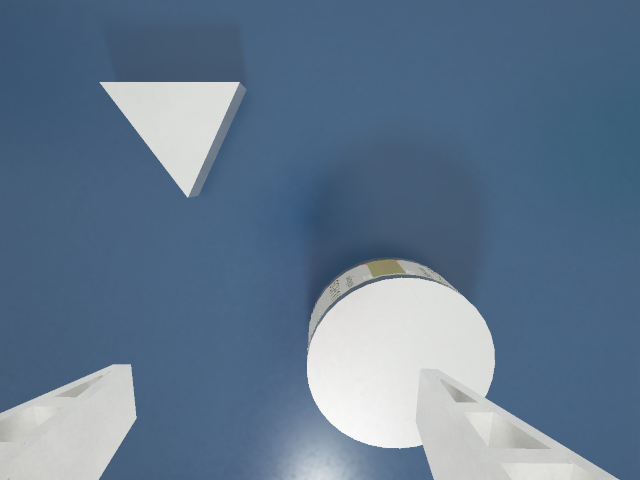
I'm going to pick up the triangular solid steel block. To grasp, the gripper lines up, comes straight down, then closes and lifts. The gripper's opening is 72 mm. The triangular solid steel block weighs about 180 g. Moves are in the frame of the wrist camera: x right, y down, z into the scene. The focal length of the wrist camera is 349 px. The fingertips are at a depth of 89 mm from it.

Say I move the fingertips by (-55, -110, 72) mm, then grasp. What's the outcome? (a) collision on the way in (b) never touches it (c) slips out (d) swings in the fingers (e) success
e

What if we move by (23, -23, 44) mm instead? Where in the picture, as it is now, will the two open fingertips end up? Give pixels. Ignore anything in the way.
(255, 280) and (444, 283)
